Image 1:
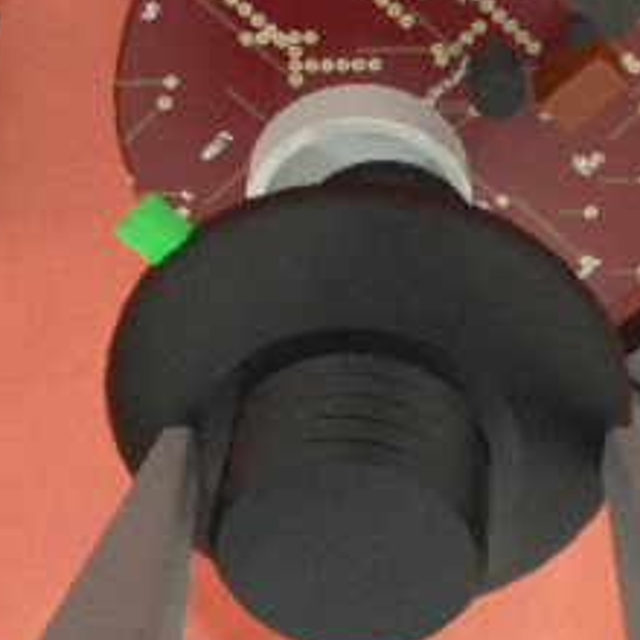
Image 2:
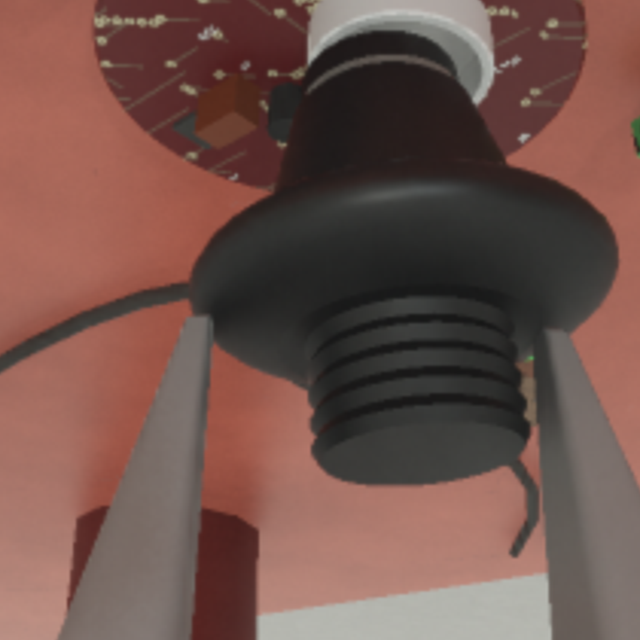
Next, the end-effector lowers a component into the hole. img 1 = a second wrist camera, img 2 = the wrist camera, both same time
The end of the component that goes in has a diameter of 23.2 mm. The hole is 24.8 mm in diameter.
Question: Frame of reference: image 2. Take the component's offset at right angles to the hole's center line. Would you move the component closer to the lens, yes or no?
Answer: No
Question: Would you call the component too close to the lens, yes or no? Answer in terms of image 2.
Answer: Yes
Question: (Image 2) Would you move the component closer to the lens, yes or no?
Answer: No
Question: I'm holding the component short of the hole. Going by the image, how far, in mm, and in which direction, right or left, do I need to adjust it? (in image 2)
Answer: 3 mm, right
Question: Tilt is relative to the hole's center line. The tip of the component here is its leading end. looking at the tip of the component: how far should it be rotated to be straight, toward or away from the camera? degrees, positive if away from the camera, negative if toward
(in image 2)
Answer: +3°
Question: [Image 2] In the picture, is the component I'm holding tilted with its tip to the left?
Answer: Yes
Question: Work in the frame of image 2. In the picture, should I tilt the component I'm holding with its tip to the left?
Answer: No
